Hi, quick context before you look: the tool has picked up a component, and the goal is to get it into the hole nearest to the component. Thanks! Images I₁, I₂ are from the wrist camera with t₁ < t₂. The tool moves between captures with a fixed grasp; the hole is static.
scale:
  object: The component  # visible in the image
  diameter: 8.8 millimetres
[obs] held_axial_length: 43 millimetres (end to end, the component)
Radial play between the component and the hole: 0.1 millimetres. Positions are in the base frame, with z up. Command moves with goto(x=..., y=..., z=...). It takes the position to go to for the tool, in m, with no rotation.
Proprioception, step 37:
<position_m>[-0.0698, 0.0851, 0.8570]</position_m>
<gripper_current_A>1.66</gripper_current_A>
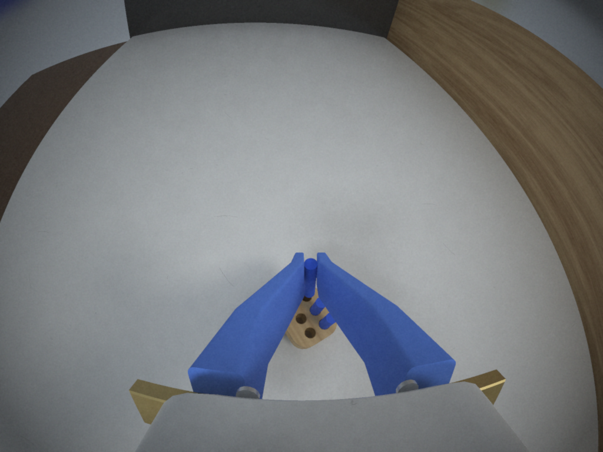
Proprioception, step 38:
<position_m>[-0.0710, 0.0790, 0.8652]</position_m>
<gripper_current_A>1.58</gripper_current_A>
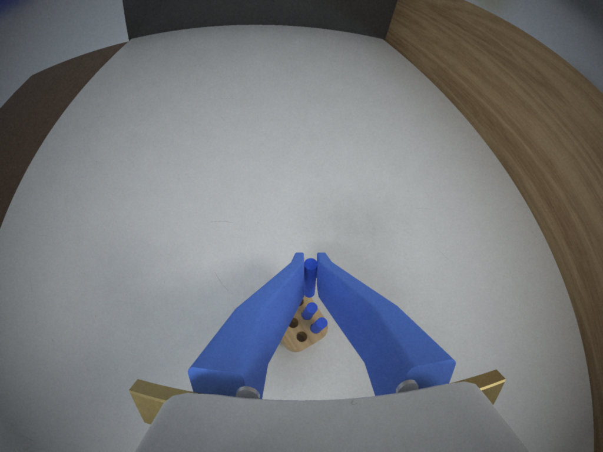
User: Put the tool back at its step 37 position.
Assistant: goto(x=-0.0698, y=0.0851, z=0.8570)

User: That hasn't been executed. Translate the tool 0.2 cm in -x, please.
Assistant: goto(x=-0.0730, y=0.0790, z=0.8652)
